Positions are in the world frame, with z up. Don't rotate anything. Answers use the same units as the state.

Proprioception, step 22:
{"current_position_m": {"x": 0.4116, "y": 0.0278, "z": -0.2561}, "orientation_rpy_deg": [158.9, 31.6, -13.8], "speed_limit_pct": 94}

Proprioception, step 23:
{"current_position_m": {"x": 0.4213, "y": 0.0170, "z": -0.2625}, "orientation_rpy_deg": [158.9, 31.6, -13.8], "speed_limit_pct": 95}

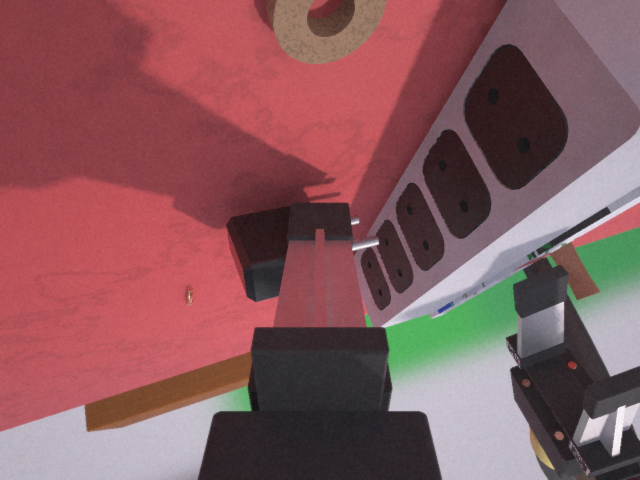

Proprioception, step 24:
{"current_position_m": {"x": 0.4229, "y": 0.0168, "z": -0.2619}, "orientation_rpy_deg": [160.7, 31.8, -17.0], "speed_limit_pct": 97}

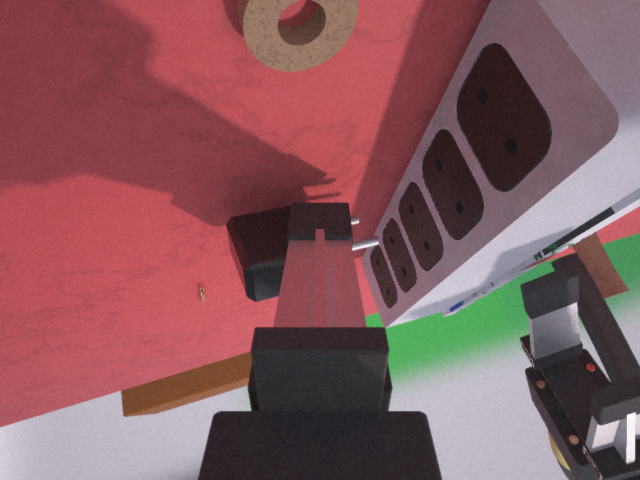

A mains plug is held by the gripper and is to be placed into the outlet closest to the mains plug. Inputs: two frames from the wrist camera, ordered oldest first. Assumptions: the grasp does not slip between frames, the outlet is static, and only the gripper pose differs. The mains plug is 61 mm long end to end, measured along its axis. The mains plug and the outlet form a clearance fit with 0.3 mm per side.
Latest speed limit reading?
97%
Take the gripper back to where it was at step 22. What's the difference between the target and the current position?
{"x": -0.0113, "y": 0.0110, "z": 0.0058}
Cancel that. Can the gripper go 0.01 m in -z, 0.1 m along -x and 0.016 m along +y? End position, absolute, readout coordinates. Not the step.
{"x": 0.3229, "y": 0.0328, "z": -0.2719}
